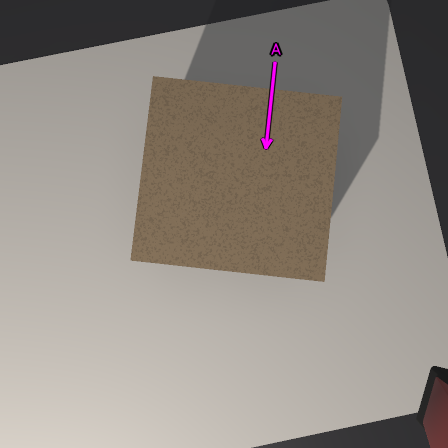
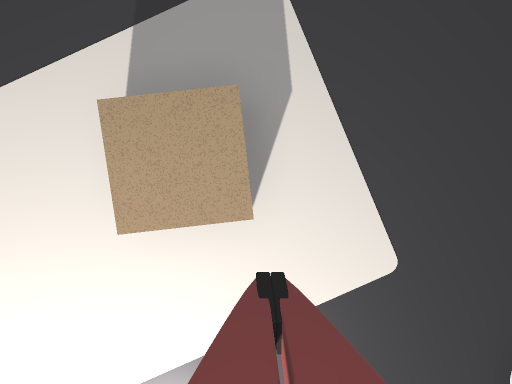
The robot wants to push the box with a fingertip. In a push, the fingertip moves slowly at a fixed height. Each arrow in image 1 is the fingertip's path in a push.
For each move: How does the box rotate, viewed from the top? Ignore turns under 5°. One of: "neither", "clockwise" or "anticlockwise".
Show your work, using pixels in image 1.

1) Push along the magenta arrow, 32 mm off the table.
Center of mass: (235, 186)
Path: (275, 62) to (266, 147)
Looking along the push, its line passes 14 mm left of the center of mass.
Pushing on the left turns it clockwise.
Answer: clockwise
